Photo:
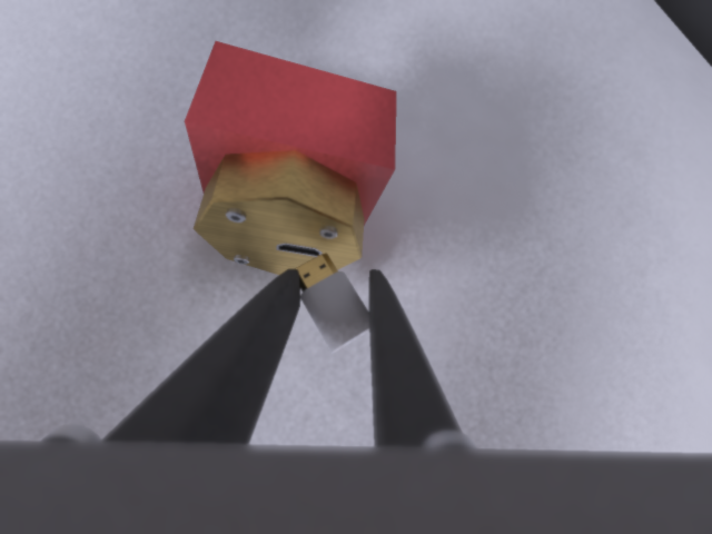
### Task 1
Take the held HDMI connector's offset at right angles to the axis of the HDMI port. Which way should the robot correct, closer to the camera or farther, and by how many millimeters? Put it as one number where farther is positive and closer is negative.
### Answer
+3.3 mm
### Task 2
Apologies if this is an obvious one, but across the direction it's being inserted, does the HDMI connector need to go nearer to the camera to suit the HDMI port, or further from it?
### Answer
further
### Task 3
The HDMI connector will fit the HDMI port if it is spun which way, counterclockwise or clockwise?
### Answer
clockwise
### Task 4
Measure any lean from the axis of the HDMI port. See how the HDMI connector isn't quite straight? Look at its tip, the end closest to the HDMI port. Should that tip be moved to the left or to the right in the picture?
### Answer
Right
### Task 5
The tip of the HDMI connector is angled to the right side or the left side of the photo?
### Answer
It is angled to the left side.
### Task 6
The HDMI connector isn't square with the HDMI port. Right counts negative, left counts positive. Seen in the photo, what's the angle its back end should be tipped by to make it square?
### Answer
36°
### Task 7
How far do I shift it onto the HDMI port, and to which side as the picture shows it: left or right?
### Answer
4.1 mm to the left
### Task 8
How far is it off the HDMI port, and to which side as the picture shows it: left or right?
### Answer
4.1 mm to the right
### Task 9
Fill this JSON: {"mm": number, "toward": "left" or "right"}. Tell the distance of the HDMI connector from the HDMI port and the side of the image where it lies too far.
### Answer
{"mm": 4.1, "toward": "right"}
